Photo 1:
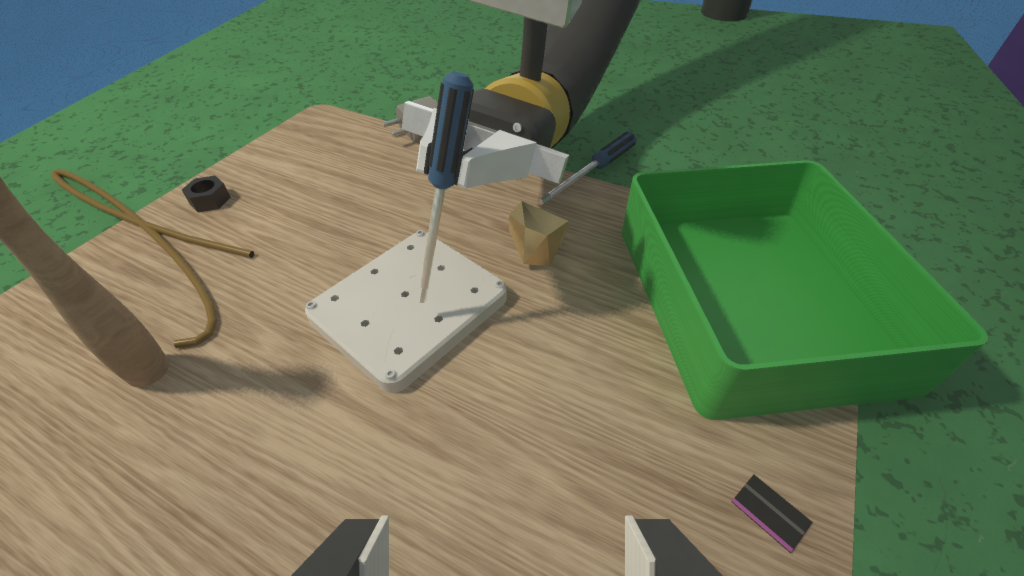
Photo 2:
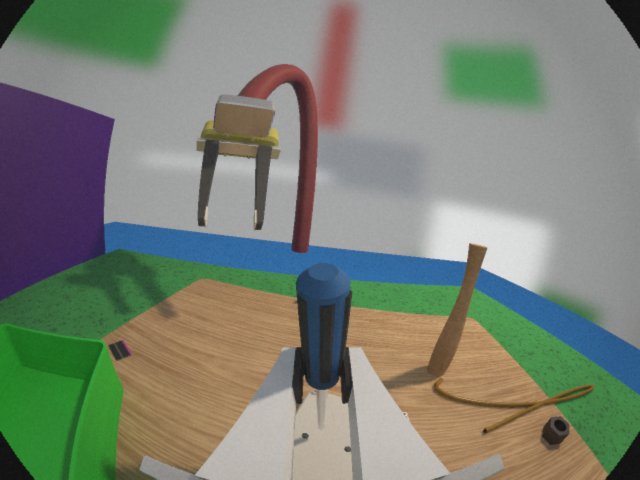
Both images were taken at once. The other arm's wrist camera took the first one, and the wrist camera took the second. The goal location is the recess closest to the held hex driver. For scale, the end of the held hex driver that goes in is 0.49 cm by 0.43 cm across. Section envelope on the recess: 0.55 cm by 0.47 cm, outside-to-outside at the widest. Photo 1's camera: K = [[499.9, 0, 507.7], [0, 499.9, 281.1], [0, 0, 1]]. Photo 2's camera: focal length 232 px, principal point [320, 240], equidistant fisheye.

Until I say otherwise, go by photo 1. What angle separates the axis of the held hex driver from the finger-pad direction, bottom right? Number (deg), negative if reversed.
0
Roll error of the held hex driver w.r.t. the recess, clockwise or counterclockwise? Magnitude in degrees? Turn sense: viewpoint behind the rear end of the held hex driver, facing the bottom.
Can't tell exactly from this view: somewhere between 9 degrees counterclockwise and 45 degrees counterclockwise. I'd look again from closer, or from another side.
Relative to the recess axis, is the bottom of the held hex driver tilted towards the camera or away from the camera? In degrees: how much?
10 degrees towards
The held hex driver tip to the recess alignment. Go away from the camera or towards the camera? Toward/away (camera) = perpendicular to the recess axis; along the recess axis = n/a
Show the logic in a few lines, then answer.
Photo 1: bottom at [421, 300], recess at [438, 318]
Photo 2: bottom at [321, 426], recess at [305, 435]
Let g be the gap along the axis, d the offset away from photo 1's camera, and s the offset to the right in photo 1
s ≈ -7.6 mm
In photo 1 it looks 11.6 mm out along the axis: 0.65 g + 0.76 d + 0.02 s = 11.6
In photo 2 it looks 7.9 mm out along the axis: 0.52 g - 0.63 d - 0.57 s = 7.9
Solving: g = 12.6 mm, d = 4.7 mm
Final answer: towards
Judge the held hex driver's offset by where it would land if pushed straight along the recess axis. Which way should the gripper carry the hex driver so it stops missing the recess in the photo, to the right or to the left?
It should carry it to the right.
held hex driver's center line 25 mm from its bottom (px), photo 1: [427, 263]
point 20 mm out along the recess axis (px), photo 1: [434, 295]
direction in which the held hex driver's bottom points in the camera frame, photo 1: [-0.23, 0.82, 0.53]
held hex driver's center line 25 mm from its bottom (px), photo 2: [321, 414]
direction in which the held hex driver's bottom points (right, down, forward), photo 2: [0.00, 0.89, 0.46]
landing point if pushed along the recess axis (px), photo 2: [318, 436]
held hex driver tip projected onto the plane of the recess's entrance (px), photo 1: [424, 315]
